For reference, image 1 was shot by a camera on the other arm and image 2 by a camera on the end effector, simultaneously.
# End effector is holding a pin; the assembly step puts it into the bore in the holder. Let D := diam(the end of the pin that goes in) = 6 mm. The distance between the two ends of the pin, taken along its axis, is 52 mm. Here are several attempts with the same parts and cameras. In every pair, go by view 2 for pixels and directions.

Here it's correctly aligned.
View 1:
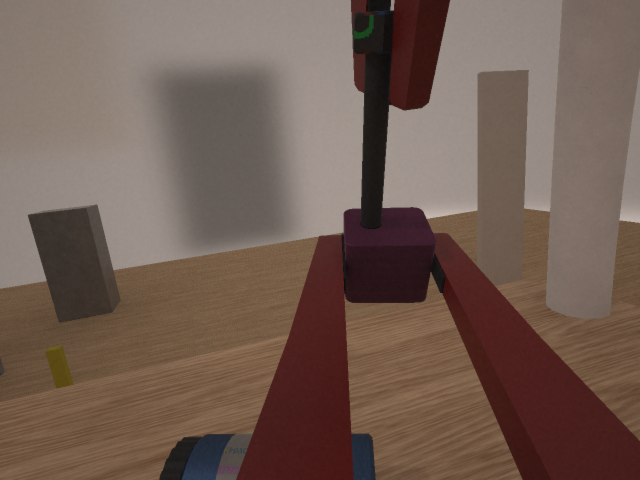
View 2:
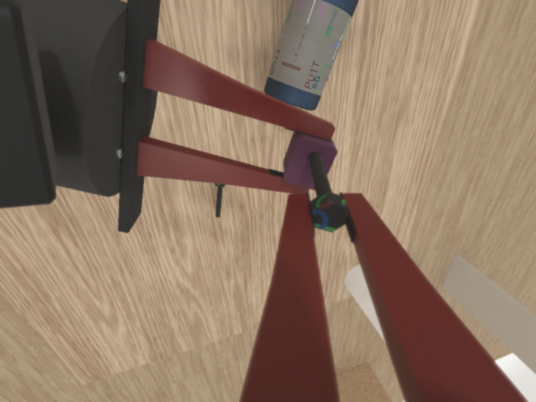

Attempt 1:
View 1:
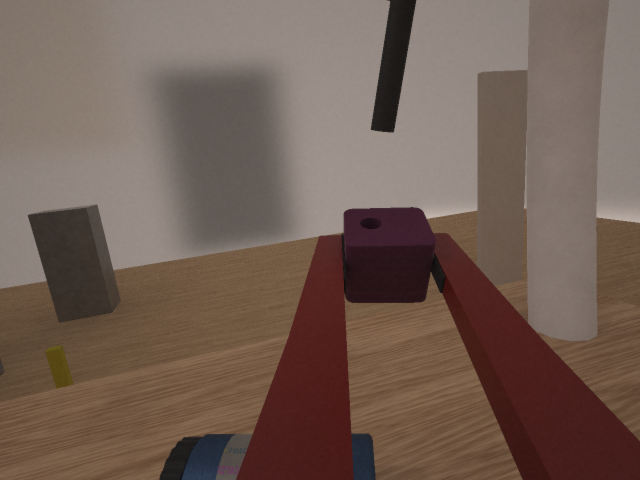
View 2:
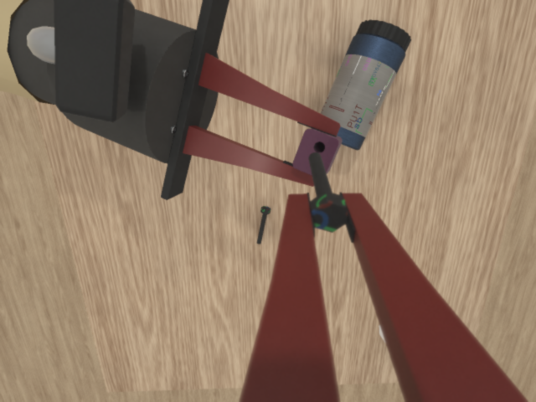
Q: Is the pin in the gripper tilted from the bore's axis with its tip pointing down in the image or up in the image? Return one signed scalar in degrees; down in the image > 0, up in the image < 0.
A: -15
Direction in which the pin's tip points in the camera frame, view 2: [0.06, -0.50, 0.87]

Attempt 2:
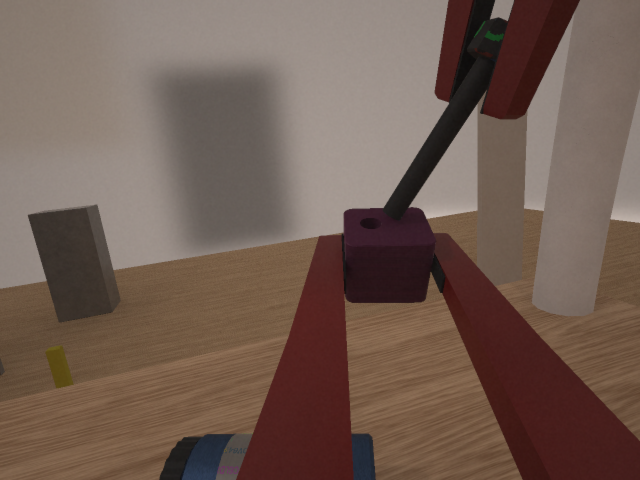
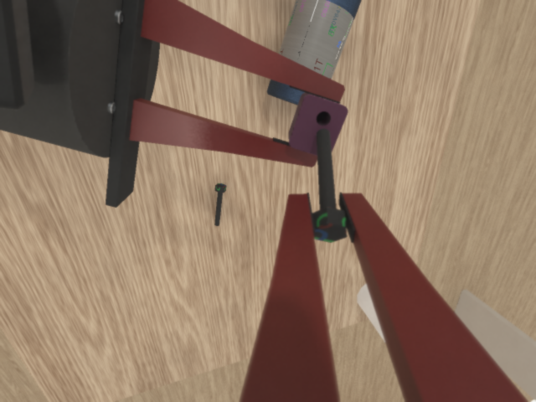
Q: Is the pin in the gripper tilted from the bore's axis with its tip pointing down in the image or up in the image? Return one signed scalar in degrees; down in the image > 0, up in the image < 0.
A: -30
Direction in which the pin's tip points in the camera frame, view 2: [0.08, -0.79, 0.60]
